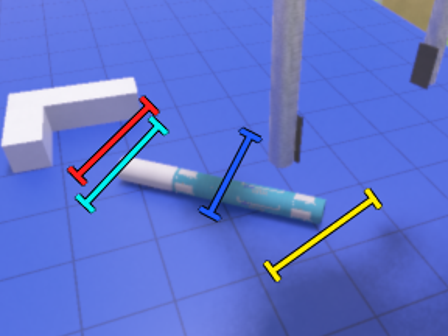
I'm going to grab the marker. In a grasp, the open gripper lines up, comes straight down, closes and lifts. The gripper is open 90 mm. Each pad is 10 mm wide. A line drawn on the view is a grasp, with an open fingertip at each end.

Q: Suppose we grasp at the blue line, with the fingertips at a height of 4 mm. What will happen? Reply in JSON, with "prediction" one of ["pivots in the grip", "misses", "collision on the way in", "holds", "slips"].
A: {"prediction": "holds"}
